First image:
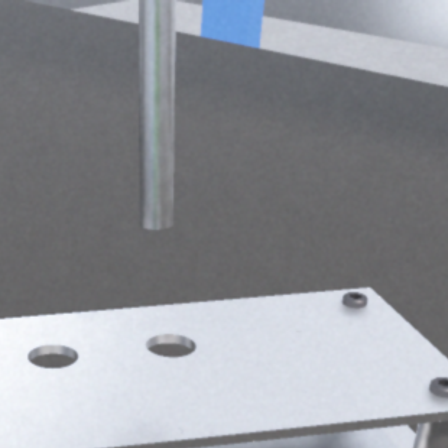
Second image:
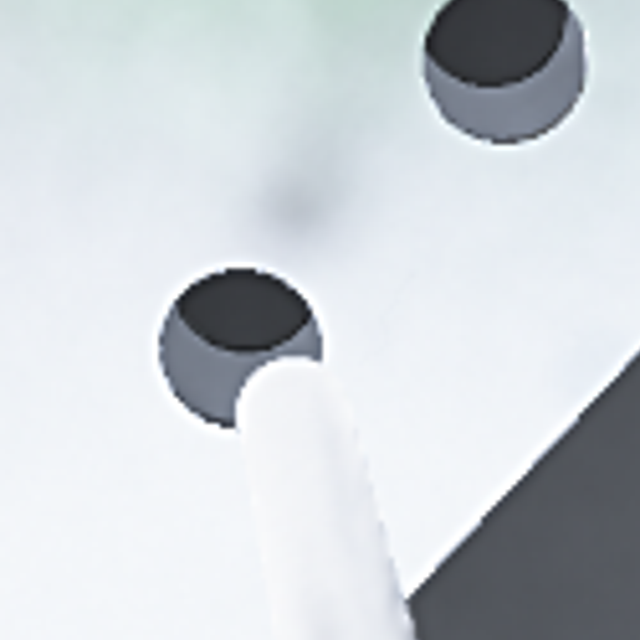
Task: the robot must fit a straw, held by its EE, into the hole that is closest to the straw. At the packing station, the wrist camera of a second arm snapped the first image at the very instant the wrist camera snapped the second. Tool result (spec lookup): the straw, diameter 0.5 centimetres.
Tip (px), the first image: [156, 224]
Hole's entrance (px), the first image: [170, 345]
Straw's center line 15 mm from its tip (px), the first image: [156, 121]
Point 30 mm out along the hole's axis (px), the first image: [182, 161]
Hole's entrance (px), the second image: [240, 349]
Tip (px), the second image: [294, 413]
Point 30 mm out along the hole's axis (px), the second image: [228, 512]
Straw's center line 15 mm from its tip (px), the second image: [315, 508]
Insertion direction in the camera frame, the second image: [-0.05, -0.27, 0.96]
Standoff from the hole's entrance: 0.0204 m
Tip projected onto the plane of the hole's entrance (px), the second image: [296, 311]
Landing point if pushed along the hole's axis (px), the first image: [150, 345]
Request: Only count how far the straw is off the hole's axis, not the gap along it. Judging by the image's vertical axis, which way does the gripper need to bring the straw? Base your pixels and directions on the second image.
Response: Down
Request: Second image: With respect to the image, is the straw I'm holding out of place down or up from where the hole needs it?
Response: up
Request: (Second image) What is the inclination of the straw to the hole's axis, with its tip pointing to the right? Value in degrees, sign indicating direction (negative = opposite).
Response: -4
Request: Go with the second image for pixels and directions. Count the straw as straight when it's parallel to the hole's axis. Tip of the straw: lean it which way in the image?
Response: Right
